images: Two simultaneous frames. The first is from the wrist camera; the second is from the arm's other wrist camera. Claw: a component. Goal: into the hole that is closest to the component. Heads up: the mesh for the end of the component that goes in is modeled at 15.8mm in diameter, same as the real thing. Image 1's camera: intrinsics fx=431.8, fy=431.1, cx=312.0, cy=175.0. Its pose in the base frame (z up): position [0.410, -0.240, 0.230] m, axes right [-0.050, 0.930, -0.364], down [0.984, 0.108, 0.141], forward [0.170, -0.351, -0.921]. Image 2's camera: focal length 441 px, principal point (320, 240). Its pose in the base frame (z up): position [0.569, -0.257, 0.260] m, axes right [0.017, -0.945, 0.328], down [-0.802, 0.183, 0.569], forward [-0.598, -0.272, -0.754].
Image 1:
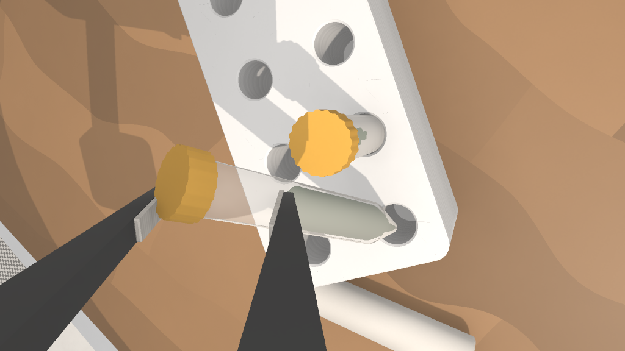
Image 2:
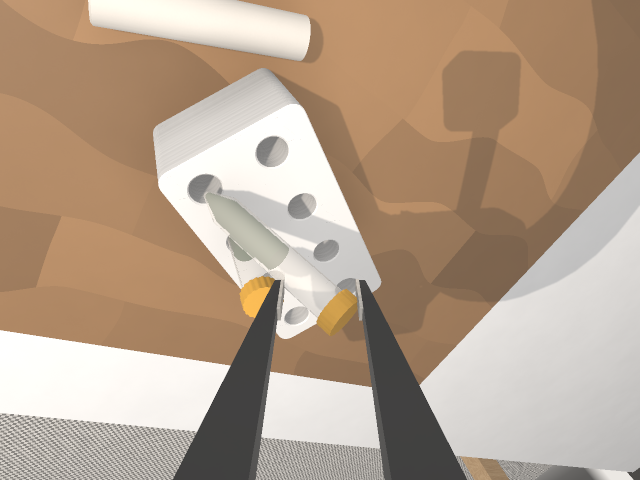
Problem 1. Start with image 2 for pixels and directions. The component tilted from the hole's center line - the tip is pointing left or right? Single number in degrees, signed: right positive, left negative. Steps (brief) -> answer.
Tip at (206, 194)
50 mm back along its center line: (277, 257)
If it were straight, that would be at (223, 254)
The difference has a component of 53.5 px right
At about 2.36 px/mm, that's 53.5 / 2.36 = 22.7 mm
Its back end leans asin(22.7 / 50) = 27° that way, so its tip points left
Answer: -27

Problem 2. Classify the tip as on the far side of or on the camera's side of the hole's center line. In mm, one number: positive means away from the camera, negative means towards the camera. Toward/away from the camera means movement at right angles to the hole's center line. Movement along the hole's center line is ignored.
0.0

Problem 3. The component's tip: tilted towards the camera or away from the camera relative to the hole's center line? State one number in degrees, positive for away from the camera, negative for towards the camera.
-21

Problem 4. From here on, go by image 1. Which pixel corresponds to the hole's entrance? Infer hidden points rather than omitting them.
(394, 224)

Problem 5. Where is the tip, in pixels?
(392, 227)

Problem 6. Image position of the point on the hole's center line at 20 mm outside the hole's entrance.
(384, 238)

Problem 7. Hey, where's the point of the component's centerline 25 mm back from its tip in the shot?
(349, 218)

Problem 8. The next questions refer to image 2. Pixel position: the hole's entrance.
(205, 190)

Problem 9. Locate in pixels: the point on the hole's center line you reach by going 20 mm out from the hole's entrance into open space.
(211, 211)

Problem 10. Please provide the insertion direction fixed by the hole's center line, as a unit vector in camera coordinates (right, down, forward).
[-0.33, -0.57, 0.75]

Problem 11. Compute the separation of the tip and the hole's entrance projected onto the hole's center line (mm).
4.2

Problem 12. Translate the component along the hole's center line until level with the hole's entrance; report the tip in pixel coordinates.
(205, 190)

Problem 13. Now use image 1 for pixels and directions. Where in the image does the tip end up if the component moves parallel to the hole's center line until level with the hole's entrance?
(394, 224)
